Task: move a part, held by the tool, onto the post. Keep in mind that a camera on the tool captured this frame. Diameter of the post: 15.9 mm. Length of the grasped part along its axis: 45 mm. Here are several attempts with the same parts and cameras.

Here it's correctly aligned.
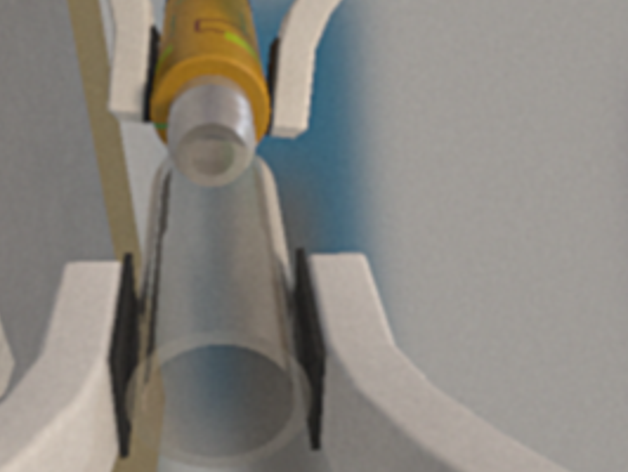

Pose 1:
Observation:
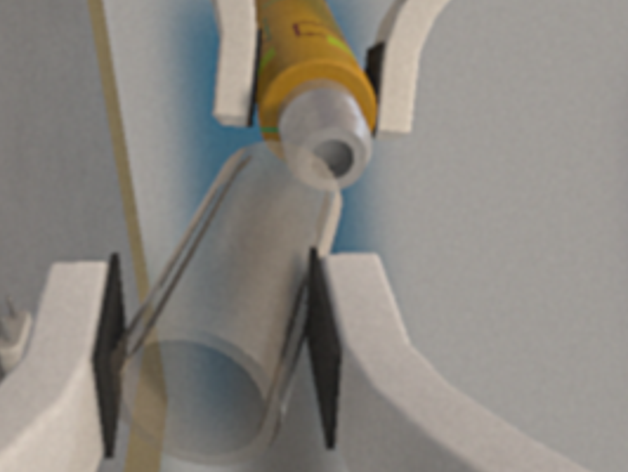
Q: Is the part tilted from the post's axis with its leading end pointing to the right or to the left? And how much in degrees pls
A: Right, 16 degrees

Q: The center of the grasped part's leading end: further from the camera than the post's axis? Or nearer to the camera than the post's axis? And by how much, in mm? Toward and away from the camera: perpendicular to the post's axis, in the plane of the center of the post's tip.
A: Nearer, 3.8 mm

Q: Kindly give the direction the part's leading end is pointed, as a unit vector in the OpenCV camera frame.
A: [0.25, -0.48, 0.84]

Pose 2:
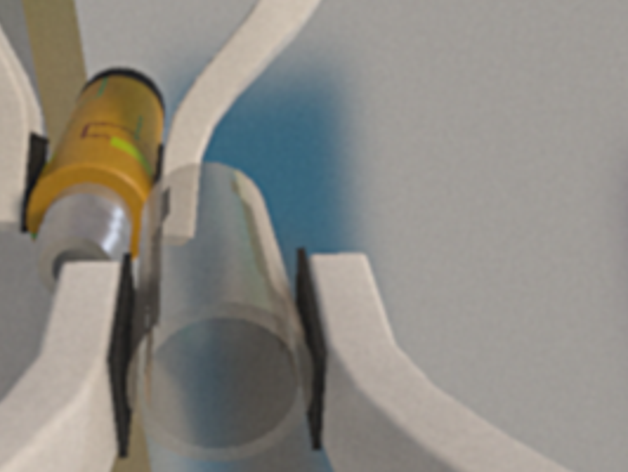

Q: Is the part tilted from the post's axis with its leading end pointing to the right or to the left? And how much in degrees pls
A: Left, 1 degree

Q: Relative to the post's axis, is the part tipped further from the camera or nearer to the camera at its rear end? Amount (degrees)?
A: Nearer, 3 degrees

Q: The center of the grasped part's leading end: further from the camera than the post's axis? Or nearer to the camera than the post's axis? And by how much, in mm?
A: Nearer, 12.6 mm

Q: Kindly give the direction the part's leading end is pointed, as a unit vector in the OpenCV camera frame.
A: [-0.08, -0.36, 0.93]

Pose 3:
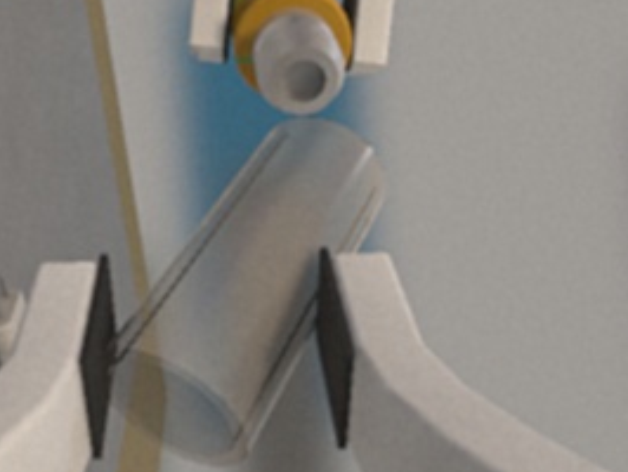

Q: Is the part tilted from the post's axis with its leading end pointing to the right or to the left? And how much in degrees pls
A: Right, 32 degrees

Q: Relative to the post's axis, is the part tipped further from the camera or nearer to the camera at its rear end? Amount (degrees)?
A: Further, 3 degrees

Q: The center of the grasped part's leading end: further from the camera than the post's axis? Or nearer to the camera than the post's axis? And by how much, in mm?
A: Further, 5.0 mm

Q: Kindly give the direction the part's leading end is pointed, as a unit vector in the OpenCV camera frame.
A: [0.45, -0.61, 0.65]

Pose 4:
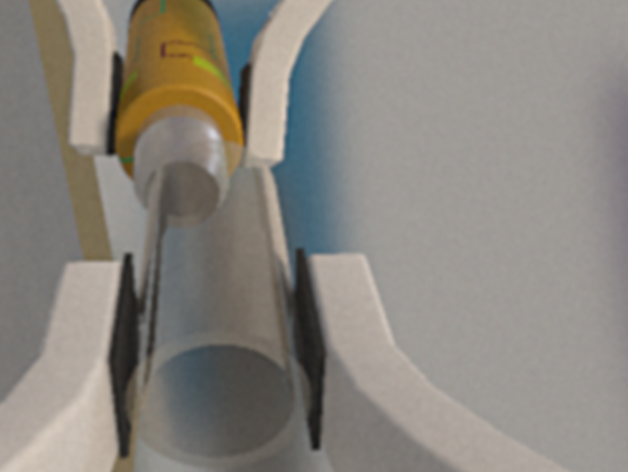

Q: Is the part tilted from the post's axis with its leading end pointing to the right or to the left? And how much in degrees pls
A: Right, 2 degrees

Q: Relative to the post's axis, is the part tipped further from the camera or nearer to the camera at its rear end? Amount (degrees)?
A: 0 degrees

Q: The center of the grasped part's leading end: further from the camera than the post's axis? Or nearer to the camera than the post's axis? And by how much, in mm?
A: Nearer, 1.0 mm

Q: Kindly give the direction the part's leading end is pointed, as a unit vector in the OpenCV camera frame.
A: [-0.04, -0.49, 0.87]

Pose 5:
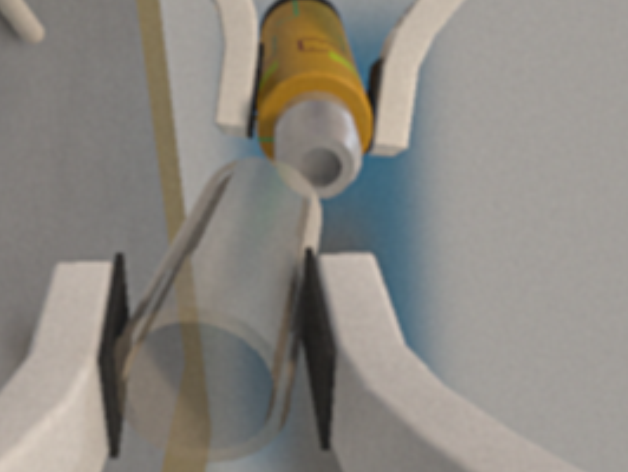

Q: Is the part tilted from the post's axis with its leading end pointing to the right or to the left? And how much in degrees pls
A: Right, 7 degrees

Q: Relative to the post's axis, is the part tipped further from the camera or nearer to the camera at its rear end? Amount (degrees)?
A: Nearer, 5 degrees

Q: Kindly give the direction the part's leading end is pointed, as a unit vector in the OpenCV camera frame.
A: [0.16, -0.38, 0.91]

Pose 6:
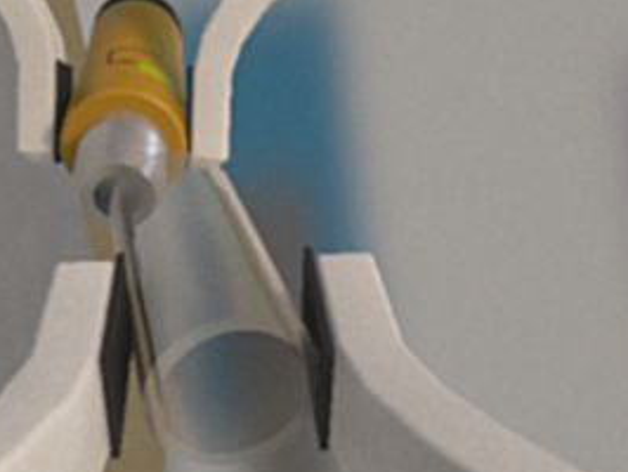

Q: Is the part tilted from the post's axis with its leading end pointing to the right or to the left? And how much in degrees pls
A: Left, 8 degrees

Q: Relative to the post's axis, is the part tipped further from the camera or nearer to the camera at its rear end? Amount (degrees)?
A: Nearer, 4 degrees

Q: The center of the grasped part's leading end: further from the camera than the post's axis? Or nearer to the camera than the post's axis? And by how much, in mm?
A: Nearer, 1.8 mm

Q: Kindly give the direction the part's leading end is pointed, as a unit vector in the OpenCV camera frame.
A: [-0.22, -0.42, 0.88]

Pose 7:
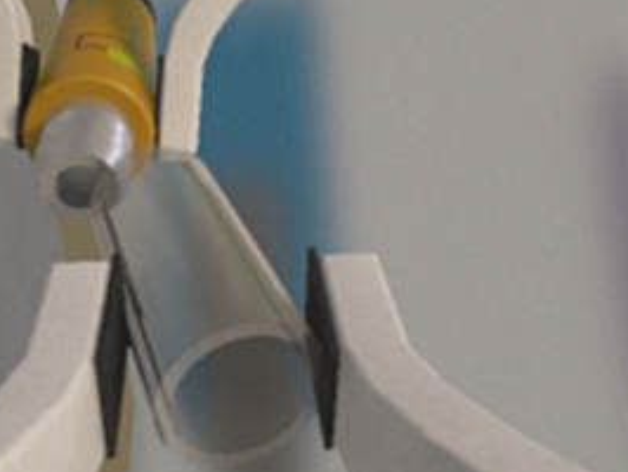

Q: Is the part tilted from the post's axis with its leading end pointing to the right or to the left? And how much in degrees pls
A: Left, 12 degrees

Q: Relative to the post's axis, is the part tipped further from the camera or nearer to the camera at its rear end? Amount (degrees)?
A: Nearer, 3 degrees

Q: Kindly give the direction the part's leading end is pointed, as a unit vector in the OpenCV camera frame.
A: [-0.31, -0.46, 0.84]
